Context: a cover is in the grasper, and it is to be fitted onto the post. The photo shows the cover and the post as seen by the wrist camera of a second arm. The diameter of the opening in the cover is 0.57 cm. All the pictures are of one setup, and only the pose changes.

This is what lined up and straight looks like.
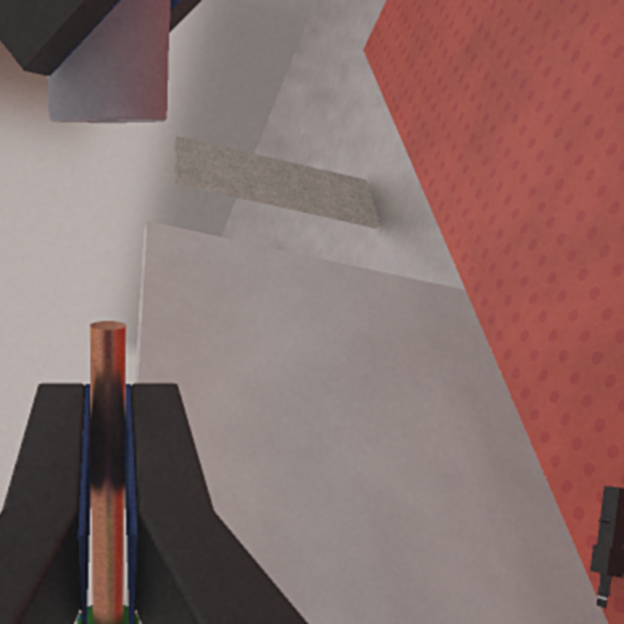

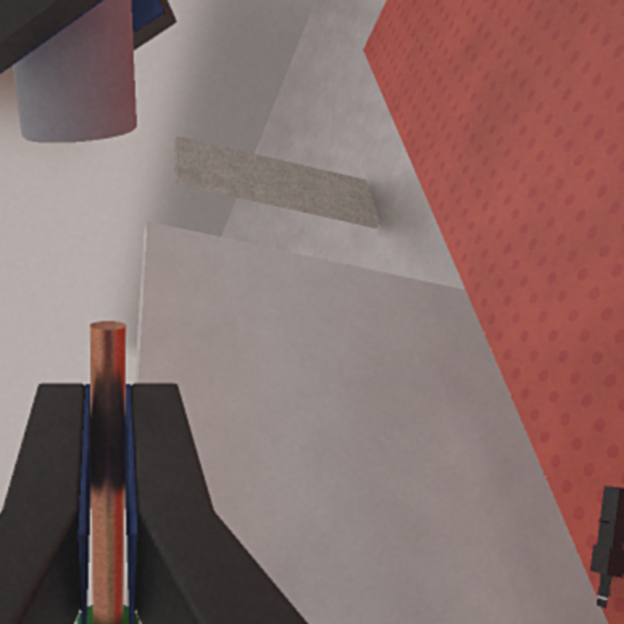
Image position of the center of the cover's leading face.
(79, 132)
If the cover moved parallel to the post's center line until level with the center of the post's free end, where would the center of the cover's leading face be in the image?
(81, 323)

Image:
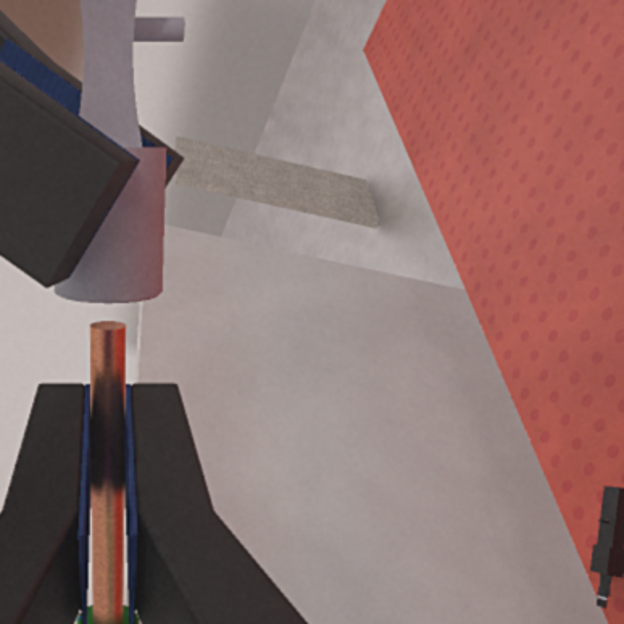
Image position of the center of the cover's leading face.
(108, 292)
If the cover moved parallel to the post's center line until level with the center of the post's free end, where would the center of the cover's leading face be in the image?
(108, 325)

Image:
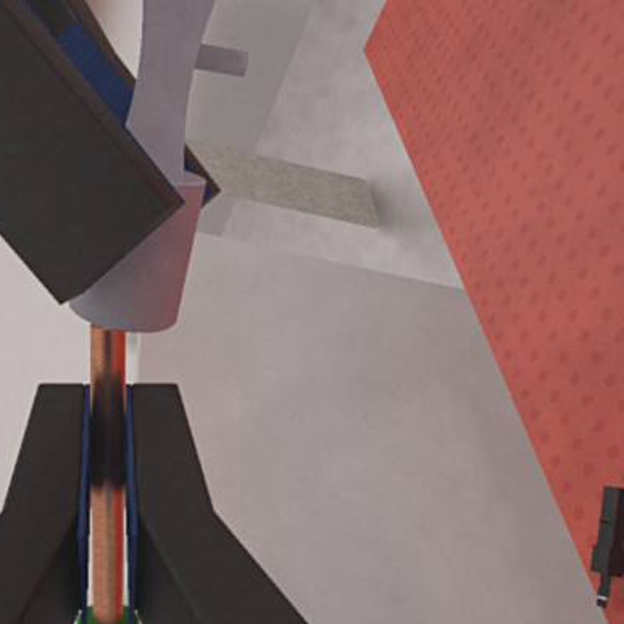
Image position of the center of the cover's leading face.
(122, 311)
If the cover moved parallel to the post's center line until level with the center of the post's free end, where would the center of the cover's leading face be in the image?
(122, 327)

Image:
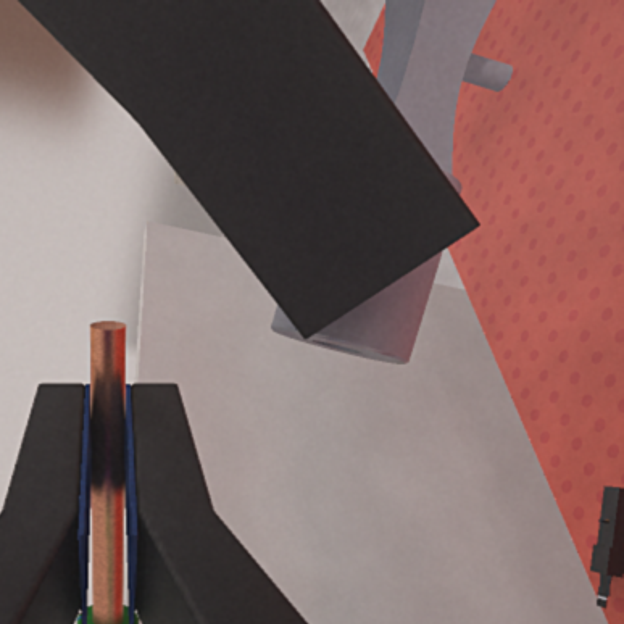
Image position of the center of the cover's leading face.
(336, 346)
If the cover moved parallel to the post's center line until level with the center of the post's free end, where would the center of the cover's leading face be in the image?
(334, 370)

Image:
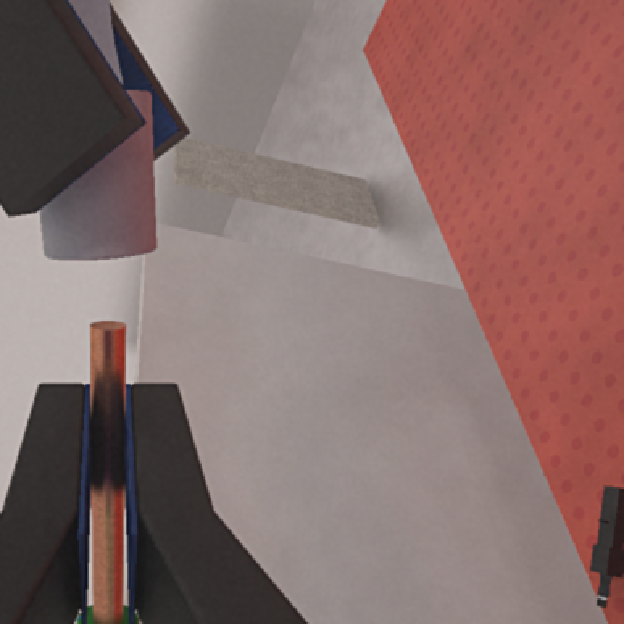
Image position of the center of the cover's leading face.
(100, 252)
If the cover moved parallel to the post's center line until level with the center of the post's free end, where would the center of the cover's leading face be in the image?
(100, 329)

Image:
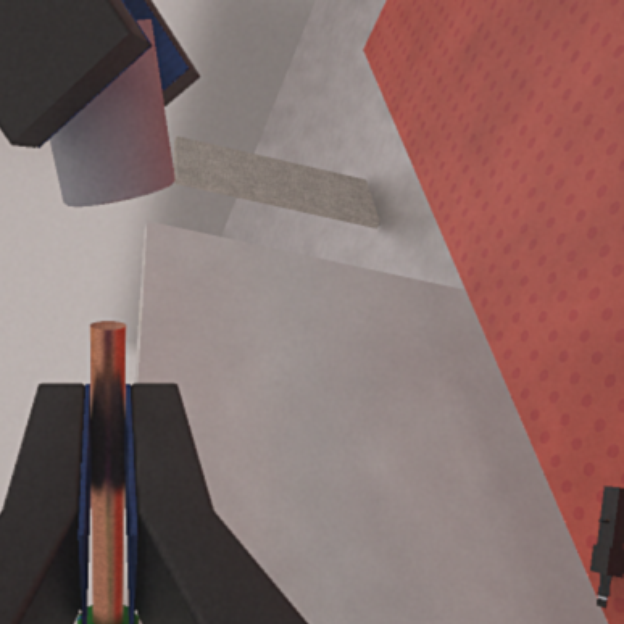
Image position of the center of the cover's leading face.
(119, 192)
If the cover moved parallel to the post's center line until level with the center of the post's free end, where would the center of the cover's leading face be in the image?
(118, 325)

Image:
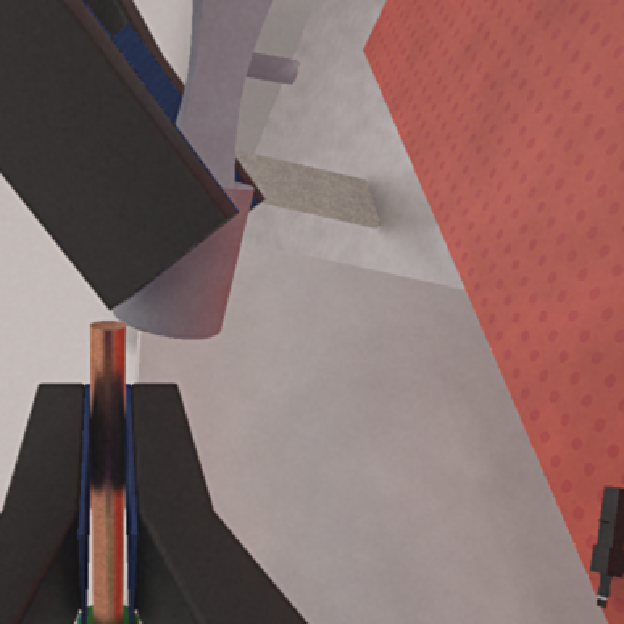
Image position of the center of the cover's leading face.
(166, 320)
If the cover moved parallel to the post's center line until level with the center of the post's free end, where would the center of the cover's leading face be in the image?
(165, 330)
